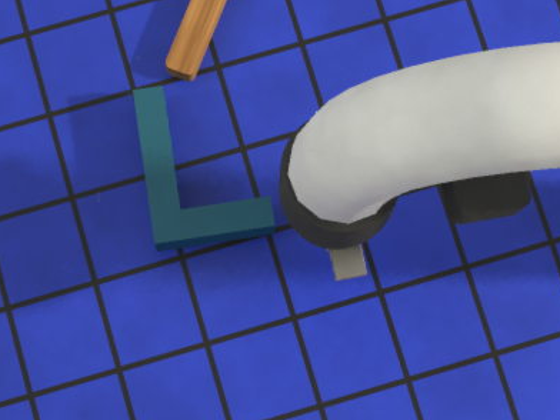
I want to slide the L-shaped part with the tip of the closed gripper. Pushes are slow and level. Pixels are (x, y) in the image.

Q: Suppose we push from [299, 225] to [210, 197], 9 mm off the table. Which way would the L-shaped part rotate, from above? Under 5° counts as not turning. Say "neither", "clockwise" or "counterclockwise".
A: neither
